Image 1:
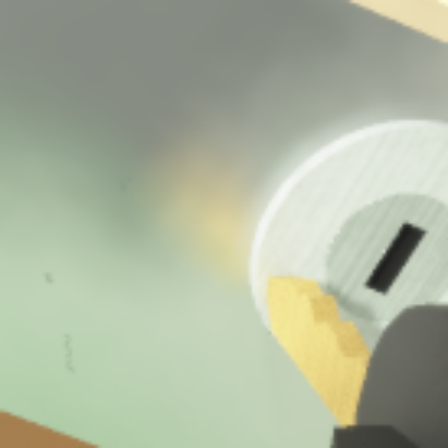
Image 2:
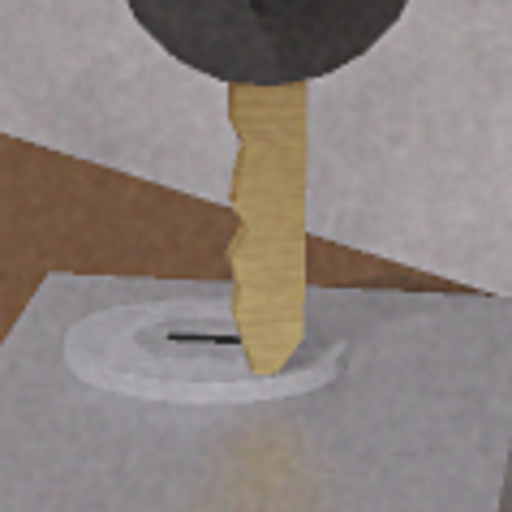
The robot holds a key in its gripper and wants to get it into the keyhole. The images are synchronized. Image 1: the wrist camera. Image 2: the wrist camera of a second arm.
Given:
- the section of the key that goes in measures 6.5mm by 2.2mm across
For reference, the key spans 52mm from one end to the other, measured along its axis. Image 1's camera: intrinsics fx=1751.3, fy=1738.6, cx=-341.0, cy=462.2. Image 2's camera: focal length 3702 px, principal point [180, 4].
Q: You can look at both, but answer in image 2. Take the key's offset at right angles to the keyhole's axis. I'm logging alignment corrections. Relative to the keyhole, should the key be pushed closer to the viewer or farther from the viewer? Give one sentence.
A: It should be pushed farther from the viewer.
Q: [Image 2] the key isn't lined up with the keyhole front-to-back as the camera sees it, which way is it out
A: forward, toward the camera
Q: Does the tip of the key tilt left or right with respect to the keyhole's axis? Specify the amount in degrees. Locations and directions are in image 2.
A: 0°
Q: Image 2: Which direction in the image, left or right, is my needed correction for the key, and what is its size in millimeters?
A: Left, 5 mm
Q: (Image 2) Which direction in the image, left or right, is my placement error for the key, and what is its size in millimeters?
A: Right, 5 mm
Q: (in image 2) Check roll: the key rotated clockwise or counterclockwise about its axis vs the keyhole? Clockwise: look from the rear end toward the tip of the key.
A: counterclockwise
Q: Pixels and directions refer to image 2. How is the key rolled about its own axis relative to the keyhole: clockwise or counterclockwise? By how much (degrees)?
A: counterclockwise, 23°
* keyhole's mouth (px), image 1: [394, 258]
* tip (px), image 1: [279, 285]
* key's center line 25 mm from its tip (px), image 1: [375, 407]
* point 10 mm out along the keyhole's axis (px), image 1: [437, 301]
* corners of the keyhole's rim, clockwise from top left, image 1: [404, 221], [427, 230], [385, 294], [363, 285]
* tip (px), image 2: [262, 369]
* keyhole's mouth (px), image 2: [205, 339]
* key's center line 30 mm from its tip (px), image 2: [268, 27]
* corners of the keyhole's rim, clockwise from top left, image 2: [169, 333], [244, 337], [241, 345], [165, 340]
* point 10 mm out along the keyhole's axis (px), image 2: [206, 229]
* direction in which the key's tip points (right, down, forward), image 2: [-0.01, 0.98, 0.21]
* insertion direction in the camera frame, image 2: [-0.01, 0.98, 0.21]
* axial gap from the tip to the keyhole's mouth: 0 mm
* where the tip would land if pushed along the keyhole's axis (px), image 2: [262, 371]
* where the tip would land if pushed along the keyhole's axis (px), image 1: [278, 284]
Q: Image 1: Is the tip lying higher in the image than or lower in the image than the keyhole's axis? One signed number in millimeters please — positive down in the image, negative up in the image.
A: 3
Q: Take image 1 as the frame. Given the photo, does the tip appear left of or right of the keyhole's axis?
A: left
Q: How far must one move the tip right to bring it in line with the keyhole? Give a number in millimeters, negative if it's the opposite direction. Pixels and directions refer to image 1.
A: 10
